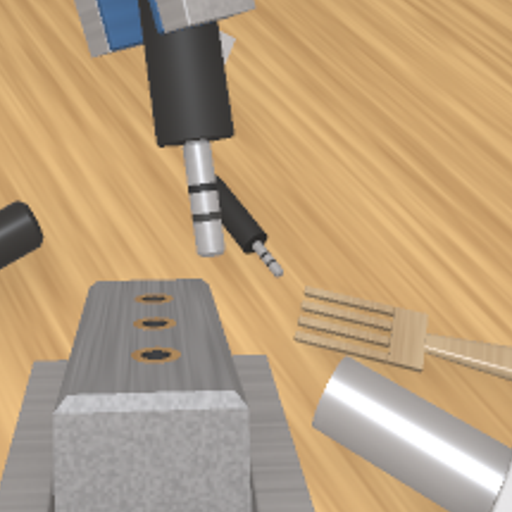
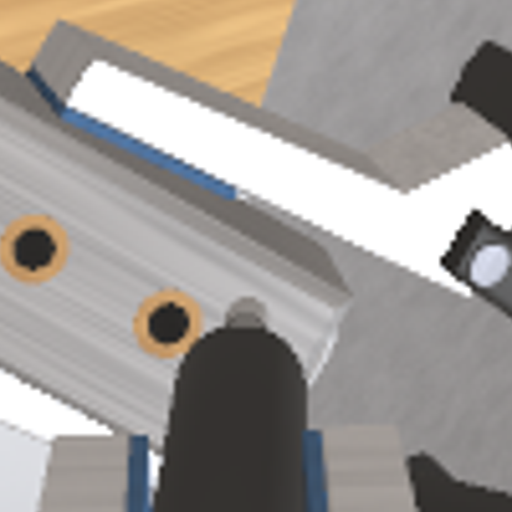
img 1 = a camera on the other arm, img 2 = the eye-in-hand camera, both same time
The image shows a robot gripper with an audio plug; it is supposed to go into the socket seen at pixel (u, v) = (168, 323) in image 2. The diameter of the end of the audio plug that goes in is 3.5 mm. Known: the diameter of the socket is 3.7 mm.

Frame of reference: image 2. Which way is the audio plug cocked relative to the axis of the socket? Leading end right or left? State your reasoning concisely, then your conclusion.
Leading end at [247, 315]
30 mm back along its center line: [230, 492]
If it were straight, that would be at [313, 480]
The difference has a component of 82.2 px left
At about 15.54 px/mm, that's 82.2 / 15.54 = 5.3 mm
Its tail end leans asin(5.3 / 30) = 10° that way, so its leading end points right
Final answer: right
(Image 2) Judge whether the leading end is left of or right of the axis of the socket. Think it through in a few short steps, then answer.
Leading end at [247, 315], socket at [168, 323]
Gap along the axis ≈ 12.2 mm
Pushed straight in, it lands at [228, 265]
Its miss has a component of 75.0 px right
Scale that way ≈ 11.49 px/mm
Offset = 75.0 / 11.49 = 6.5 mm
Final answer: right
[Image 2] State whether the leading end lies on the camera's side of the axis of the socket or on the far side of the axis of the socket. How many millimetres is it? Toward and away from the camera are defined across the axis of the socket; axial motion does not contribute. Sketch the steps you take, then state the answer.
Image 2: leading end at [247, 315], socket at [168, 323]
Image 1: leading end at [211, 256], socket at [156, 355]
Let g be the gap along the axis, d the offset away from image 2's camera, and s the offset to the right in image 2
s ≈ 6.5 mm
In image 2 it looks 1.3 mm out along the axis: 0.36 g + 0.93 d - 0.05 s = 1.3
In image 1 it looks 11.1 mm out along the axis: 0.95 g - 0.23 d - 0.19 s = 11.1
Solving: g = 12.3 mm, d = -3.0 mm
Final answer: camera's side, 3.0 mm
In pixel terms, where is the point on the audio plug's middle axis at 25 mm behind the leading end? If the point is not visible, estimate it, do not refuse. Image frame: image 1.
[183, 54]
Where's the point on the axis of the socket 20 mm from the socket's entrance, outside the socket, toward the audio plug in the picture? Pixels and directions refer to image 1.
[153, 190]
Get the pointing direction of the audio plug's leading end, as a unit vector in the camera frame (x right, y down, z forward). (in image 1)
[0.13, 0.98, -0.17]
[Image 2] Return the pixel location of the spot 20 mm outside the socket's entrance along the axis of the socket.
[194, 418]
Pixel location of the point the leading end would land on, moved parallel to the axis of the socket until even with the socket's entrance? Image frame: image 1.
[213, 358]
